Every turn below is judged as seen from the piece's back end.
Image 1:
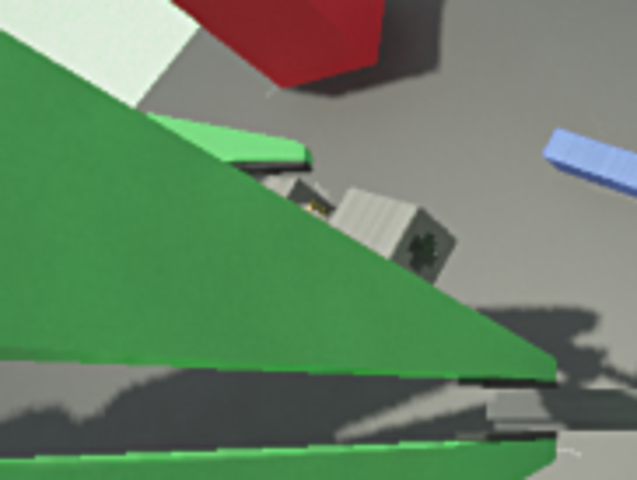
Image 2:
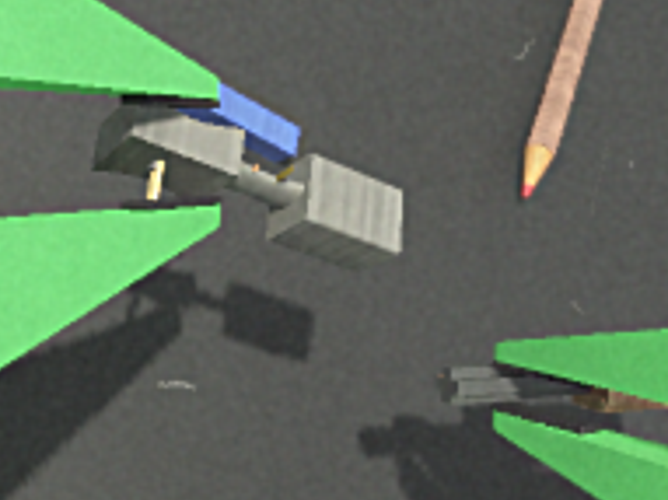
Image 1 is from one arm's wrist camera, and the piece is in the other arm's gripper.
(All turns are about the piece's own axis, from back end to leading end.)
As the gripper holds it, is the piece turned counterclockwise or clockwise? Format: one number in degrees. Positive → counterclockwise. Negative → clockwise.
23
